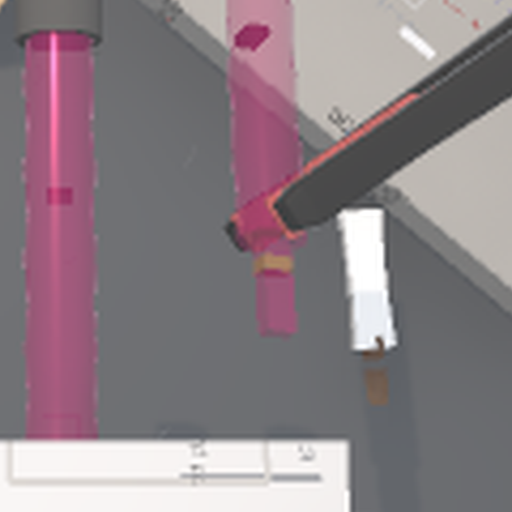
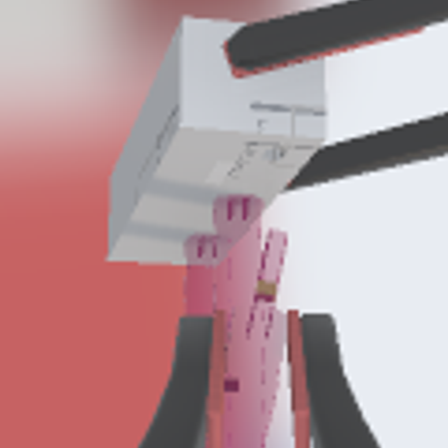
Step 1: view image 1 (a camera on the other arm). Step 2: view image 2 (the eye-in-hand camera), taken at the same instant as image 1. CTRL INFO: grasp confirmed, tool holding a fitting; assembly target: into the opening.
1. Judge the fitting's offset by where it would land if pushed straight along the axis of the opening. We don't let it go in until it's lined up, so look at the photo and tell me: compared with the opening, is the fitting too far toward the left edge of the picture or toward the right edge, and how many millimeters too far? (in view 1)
Toward the right edge, 2.0 mm
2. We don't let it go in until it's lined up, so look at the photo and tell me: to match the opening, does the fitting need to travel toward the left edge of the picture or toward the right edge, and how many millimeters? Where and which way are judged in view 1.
Toward the left edge, 2.0 mm
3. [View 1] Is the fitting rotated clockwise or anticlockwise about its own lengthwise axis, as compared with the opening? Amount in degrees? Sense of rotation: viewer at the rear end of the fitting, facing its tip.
Can't tell exactly from this view: somewhere between 13° clockwise and 25° anticlockwise. A closer look or another angle would help.
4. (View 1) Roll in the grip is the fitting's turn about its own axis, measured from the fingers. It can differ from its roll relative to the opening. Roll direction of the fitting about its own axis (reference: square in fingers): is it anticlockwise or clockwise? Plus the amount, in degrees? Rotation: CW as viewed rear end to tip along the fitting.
Hard to tell from this view: somewhere between 11° clockwise and 27° anticlockwise. I'd look again from closer, or from another side.
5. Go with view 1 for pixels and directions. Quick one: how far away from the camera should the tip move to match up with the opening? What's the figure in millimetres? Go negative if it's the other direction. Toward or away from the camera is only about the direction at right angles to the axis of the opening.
-0.4
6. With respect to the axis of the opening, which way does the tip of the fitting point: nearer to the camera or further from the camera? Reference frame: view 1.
Nearer
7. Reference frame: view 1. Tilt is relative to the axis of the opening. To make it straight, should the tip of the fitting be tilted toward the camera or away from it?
The tip should be tilted 13° away from the camera.
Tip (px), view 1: [277, 334]
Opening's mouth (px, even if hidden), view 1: [262, 443]
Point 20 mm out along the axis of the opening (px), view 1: [256, 261]
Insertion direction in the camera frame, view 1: [0.00, 0.98, -0.18]
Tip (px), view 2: [278, 234]
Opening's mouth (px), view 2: [273, 155]
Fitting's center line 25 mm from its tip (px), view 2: [239, 421]
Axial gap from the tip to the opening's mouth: 11.9 mm
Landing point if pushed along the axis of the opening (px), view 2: [277, 150]
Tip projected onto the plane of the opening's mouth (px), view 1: [281, 443]
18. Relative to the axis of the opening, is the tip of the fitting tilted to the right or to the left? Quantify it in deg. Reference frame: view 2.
Right, 12°
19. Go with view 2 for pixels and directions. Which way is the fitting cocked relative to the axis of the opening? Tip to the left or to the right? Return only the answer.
Right
